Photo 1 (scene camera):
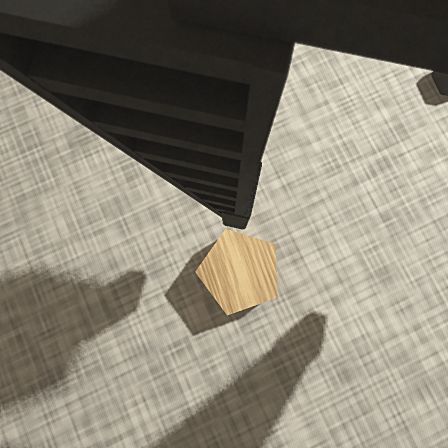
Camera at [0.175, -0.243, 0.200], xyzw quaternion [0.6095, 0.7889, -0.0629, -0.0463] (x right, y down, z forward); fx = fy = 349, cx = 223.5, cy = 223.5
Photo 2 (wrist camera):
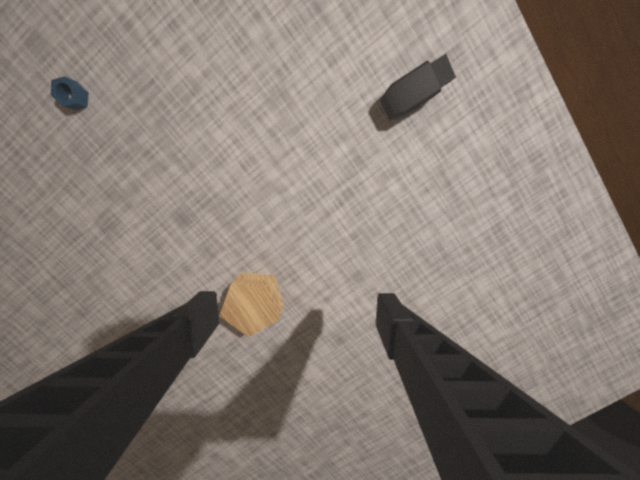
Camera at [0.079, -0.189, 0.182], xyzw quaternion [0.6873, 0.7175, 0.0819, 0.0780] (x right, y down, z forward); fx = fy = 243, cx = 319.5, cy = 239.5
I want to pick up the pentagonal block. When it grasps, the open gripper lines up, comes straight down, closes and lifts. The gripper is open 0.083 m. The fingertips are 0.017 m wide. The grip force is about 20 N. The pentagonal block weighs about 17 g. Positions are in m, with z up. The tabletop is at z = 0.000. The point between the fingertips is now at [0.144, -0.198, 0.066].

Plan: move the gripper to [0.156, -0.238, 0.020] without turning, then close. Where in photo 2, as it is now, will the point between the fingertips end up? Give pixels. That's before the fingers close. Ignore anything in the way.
[247, 291]

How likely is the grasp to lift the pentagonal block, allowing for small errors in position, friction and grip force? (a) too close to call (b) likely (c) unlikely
b

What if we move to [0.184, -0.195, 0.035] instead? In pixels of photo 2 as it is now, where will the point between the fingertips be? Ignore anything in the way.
[305, 340]

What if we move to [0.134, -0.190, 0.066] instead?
[313, 292]
